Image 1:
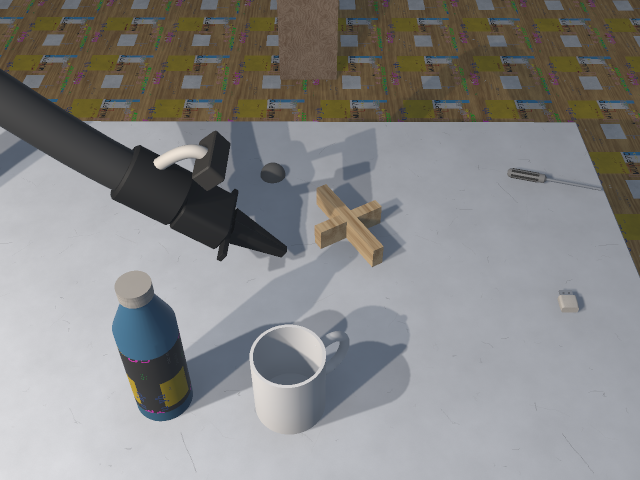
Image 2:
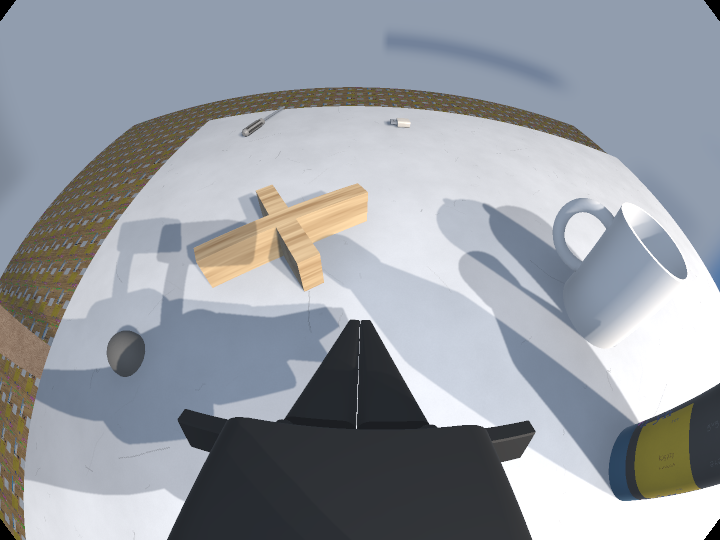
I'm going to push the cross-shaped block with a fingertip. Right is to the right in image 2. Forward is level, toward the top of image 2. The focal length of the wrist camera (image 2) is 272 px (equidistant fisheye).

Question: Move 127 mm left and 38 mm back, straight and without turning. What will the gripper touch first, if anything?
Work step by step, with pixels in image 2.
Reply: Path of the gripper's tip: (359, 328) to (134, 371)
Height above the table: 18 mm to 18 mm
Nothing is in the way.
Answer: Nothing
